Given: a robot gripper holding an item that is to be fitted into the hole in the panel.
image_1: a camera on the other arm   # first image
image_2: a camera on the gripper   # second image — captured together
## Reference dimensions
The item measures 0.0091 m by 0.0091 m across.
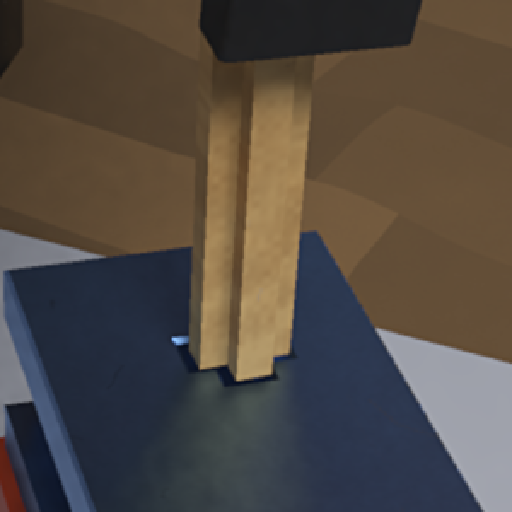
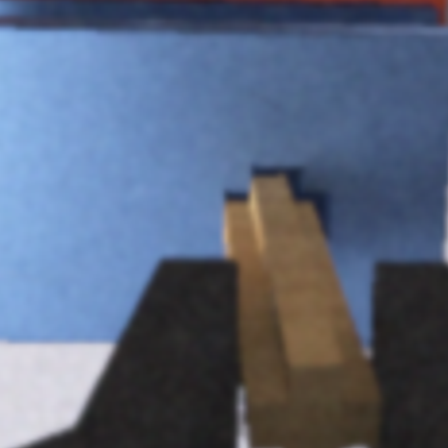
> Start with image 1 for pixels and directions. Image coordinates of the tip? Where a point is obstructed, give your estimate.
[238, 351]
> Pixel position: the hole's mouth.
[234, 348]
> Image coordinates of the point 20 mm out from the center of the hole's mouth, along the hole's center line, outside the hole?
[256, 168]
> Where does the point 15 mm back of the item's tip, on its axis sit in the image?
[247, 214]
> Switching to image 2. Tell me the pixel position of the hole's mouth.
[277, 217]
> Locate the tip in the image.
[267, 219]
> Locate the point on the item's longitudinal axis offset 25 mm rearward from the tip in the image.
[285, 296]
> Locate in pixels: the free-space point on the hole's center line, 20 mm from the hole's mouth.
[280, 282]
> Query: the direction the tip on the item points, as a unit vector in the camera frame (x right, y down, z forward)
[-0.08, -0.29, 0.95]
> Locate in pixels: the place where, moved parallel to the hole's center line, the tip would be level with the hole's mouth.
[267, 217]
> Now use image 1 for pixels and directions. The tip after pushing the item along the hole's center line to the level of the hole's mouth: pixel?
[238, 355]
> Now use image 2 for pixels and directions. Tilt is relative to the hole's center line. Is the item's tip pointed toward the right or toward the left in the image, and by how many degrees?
Toward the left, 3°
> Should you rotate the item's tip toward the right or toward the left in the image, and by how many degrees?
Toward the right, 3°
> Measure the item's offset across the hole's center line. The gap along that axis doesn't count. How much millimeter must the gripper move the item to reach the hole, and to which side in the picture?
1.1 mm to the right
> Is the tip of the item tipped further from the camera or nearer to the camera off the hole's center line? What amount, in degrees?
further, 2°
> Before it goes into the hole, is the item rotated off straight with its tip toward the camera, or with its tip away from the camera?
It's rotated with its tip away from the camera.
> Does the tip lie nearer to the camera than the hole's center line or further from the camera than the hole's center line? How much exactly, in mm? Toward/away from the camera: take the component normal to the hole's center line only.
0.0 mm
